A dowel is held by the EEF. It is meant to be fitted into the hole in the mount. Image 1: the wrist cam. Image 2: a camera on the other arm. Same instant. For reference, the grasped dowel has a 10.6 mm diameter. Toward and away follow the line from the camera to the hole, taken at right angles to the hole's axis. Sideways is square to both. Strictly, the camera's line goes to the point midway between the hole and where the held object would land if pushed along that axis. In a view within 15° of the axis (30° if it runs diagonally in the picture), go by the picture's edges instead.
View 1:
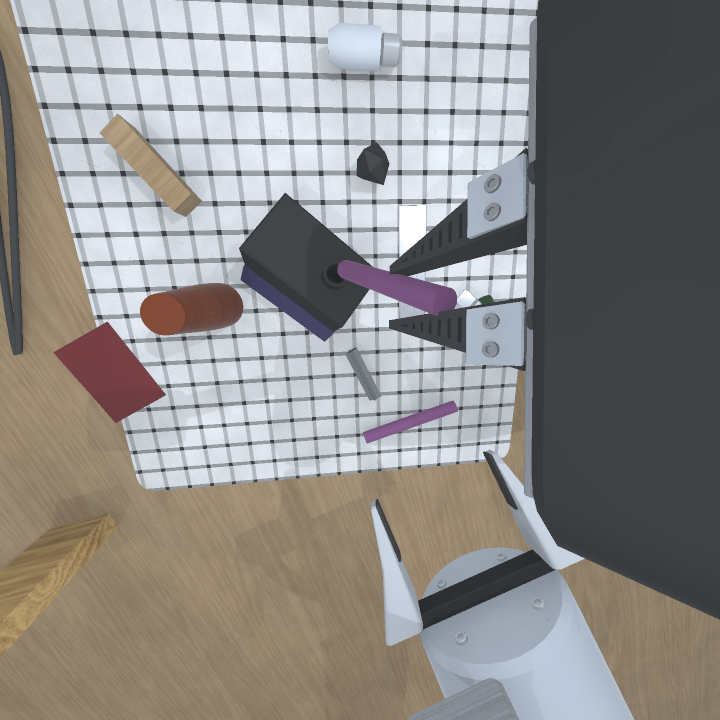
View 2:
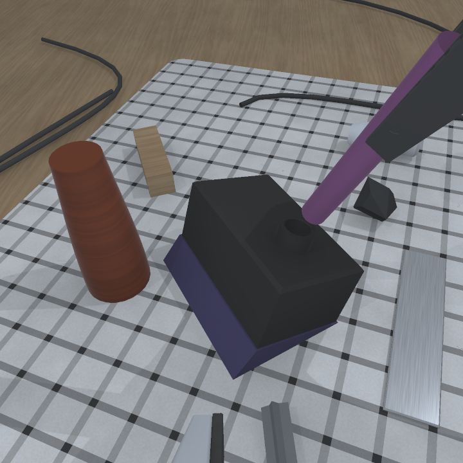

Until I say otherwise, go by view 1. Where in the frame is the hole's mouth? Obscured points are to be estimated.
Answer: [336, 273]
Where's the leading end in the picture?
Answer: [345, 269]
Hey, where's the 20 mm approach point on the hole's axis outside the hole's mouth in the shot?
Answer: [343, 263]
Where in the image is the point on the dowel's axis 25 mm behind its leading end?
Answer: [365, 276]
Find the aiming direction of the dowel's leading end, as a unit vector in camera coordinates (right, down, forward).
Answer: [-0.45, -0.39, 0.80]
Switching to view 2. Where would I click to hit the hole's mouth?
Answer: [298, 226]
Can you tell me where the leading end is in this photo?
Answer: [313, 213]
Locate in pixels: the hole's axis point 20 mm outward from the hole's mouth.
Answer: [314, 187]
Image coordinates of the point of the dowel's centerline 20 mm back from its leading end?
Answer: [335, 187]
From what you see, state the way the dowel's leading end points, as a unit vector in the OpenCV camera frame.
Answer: [-0.23, 0.42, 0.88]
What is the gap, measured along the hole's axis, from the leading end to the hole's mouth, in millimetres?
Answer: 9.1
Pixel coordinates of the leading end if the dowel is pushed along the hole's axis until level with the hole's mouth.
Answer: [306, 230]
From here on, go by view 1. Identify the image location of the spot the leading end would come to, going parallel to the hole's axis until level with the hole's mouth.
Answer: [342, 273]
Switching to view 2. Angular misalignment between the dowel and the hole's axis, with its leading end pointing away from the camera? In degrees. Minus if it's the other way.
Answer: 24
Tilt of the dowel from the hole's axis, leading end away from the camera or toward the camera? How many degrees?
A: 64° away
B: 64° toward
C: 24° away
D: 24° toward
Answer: C
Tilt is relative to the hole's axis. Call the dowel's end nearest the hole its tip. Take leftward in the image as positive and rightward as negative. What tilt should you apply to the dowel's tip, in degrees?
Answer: -10°
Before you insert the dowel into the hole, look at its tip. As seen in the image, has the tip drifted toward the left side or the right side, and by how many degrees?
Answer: The left side, 10 degrees
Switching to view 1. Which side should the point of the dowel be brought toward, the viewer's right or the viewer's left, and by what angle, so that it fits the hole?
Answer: The viewer's right, 12°
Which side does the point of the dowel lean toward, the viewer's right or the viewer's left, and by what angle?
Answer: The viewer's left, 12°
